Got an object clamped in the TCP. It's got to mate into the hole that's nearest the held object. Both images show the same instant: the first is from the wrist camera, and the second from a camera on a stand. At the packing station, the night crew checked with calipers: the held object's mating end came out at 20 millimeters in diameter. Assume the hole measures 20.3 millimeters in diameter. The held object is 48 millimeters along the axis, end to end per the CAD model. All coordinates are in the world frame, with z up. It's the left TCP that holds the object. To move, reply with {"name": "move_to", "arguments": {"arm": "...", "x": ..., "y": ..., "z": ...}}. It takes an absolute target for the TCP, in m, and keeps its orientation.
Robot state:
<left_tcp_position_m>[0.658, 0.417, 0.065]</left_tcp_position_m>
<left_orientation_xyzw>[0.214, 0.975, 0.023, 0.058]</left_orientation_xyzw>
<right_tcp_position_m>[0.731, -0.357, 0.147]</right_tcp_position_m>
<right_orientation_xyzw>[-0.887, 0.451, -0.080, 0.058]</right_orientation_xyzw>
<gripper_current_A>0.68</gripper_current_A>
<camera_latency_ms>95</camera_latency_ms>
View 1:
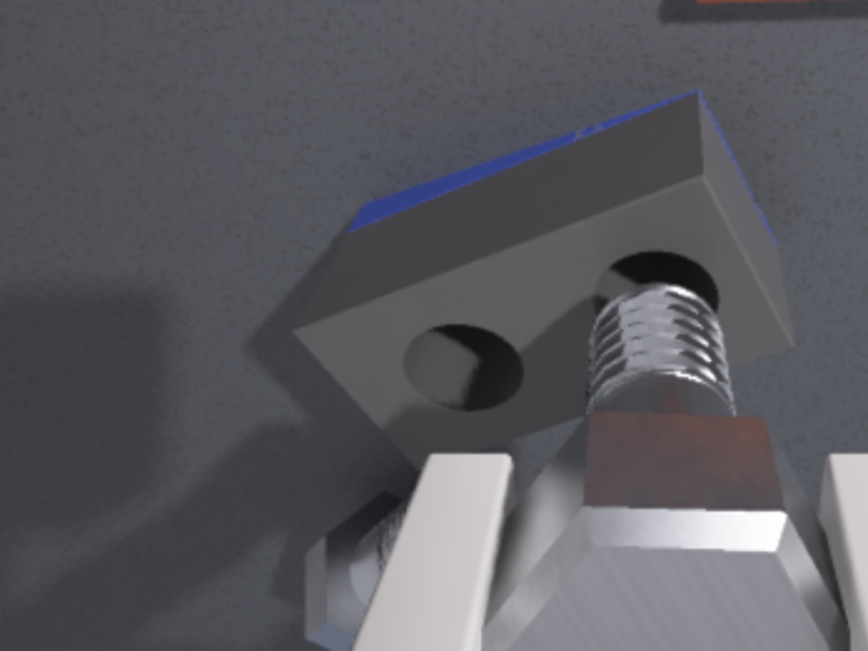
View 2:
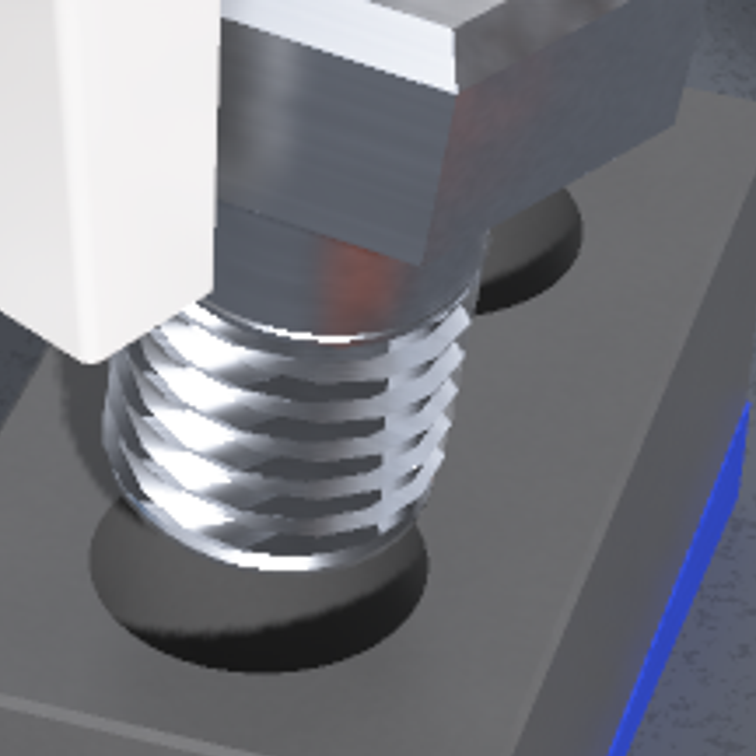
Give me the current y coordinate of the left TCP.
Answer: 0.417 m

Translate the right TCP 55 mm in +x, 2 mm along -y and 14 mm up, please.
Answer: {"name": "move_to", "arguments": {"arm": "right", "x": 0.786, "y": -0.359, "z": 0.161}}
